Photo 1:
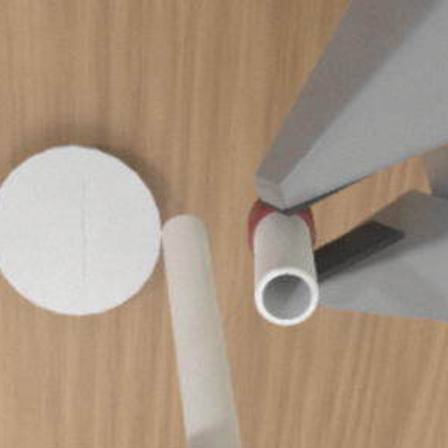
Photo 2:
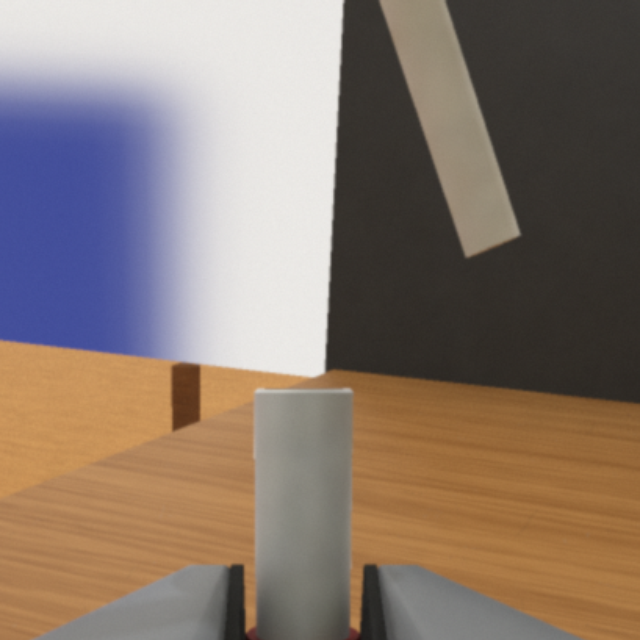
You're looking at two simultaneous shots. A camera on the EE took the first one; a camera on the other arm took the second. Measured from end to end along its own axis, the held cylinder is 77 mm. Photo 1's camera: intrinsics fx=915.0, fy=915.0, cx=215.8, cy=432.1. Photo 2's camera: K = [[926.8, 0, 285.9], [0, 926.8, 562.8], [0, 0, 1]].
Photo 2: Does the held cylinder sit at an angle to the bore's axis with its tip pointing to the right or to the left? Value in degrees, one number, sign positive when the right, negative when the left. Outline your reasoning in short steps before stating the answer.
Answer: Tip at [493, 246]
30 mm back along its center line: [419, 24]
If it were straight, that would be at [502, 8]
The difference has a component of 83.4 px to the left
At about 7.7 px/mm, that's 83.4 / 7.7 = 10.8 mm
Its tail end leans asin(10.8 / 30) = 21° that way, so its tip points to the right
=> 21
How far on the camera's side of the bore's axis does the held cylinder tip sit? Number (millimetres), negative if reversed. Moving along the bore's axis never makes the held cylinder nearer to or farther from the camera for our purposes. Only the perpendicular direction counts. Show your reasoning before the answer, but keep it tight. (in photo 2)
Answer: Photo 2: tip at [493, 246], bore at [303, 389]
Photo 1: tip at [183, 232], bore at [286, 297]
Let g be the gap along the axis, d the offset away from photo 2's camera, and s the offset to the right in photo 2
s ≈ 24.8 mm
In photo 2 it looks 19.4 mm out along the axis: 1.0 g + 0.01 d = 19.4
In photo 1 it looks -16.9 mm across the axis (right is positive): -0.99 d - 0.12 s = -16.9
Solving: g = 19.3 mm, d = 14.1 mm
=> -14.1
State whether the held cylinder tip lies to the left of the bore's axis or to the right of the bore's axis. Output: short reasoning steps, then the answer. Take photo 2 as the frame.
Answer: Tip at [493, 246], bore at [303, 389]
Gap along the axis ≈ 19.3 mm
Pushed straight in, it lands at [487, 388]
Its miss has a component of 183.2 px to the right
Scale that way ≈ 7.39 px/mm
Offset = 183.2 / 7.39 = 24.8 mm
=> Right
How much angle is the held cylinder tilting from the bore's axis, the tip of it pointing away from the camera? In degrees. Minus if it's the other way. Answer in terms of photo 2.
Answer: 4
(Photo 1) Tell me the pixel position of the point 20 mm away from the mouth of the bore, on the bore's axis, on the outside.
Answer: [290, 342]
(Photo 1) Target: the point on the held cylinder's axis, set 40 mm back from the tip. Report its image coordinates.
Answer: [209, 411]
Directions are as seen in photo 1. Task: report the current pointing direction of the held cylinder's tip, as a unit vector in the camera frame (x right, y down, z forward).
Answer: [-0.12, -0.79, 0.60]
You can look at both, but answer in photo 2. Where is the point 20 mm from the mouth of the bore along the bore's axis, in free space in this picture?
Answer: [304, 228]
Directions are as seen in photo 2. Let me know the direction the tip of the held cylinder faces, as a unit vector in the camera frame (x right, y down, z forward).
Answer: [0.37, 0.91, 0.20]
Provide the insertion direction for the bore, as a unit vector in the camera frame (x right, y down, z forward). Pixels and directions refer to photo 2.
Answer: [0.00, 0.98, 0.19]
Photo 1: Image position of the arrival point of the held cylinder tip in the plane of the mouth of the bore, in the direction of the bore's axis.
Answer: [189, 196]
